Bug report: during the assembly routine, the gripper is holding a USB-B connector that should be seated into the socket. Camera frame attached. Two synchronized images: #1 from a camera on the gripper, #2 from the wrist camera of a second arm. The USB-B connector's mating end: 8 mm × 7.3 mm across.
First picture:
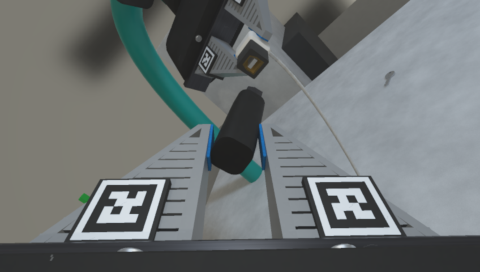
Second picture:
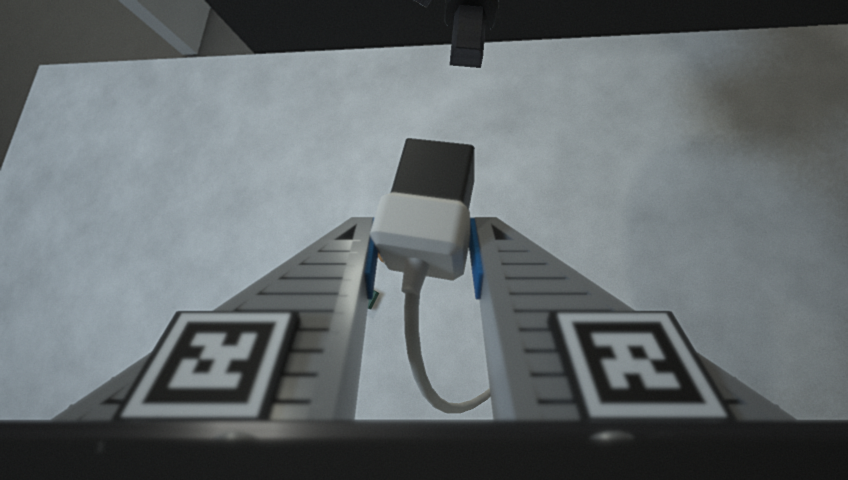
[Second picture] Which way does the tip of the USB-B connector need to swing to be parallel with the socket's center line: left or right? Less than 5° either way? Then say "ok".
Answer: Left
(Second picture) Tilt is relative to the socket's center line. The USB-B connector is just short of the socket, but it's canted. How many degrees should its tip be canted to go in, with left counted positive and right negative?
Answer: +7°
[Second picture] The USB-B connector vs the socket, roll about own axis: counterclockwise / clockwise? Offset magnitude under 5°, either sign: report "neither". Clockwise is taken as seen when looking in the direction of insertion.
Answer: Counterclockwise
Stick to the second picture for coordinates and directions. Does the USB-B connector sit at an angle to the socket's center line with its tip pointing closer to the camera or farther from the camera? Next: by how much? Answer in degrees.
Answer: Farther, 11°
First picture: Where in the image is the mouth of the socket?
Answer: (252, 64)
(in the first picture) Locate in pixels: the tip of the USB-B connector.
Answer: (251, 94)
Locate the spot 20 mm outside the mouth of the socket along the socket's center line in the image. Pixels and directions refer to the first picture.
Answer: (252, 82)
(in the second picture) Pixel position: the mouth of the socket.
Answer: (441, 161)
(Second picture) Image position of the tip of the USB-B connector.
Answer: (466, 58)
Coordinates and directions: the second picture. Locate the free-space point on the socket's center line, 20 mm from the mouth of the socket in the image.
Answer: (458, 91)
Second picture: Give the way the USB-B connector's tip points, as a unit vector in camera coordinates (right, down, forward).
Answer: [-0.10, 0.97, -0.22]
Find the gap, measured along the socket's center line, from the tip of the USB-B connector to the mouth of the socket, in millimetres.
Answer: 31 mm
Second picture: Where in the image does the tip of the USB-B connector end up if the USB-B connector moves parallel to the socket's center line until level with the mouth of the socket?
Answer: (441, 161)
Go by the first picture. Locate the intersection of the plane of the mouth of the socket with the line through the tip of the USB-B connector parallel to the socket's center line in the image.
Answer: (252, 64)
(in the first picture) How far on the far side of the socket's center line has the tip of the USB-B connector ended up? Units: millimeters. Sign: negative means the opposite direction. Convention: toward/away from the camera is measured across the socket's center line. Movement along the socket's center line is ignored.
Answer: 0
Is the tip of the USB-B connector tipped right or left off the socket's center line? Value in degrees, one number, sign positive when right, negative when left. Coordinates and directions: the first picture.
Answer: 7
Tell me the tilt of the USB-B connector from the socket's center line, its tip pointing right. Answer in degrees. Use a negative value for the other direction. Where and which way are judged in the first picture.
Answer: 7
